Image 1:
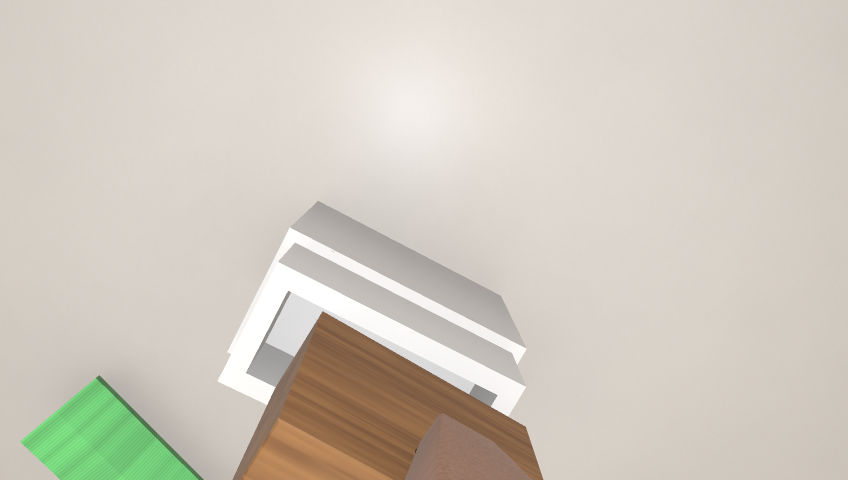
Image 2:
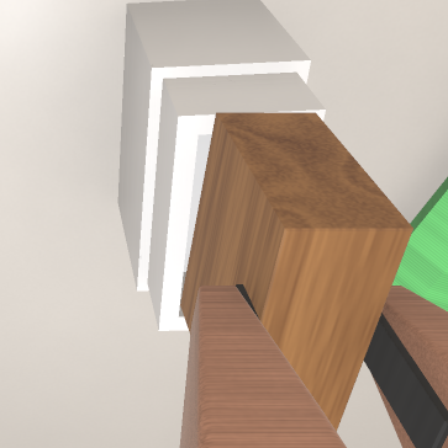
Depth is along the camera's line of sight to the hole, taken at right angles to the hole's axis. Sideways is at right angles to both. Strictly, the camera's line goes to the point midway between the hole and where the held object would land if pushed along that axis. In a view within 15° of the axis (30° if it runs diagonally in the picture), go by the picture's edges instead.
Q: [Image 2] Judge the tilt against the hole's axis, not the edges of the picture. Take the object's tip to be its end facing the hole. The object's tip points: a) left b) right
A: a
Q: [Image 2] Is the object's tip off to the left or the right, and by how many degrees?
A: The left, 2°
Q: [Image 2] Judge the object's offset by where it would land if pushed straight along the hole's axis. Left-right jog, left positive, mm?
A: 2.2 mm
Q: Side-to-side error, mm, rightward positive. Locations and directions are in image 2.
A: 2.2 mm
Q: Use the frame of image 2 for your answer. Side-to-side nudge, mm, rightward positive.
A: -2.2 mm
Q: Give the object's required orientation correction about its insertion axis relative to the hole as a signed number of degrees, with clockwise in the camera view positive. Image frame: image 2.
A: -4°
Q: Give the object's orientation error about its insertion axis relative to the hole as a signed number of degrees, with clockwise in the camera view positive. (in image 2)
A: 4°
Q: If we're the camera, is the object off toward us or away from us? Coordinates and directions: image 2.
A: toward us
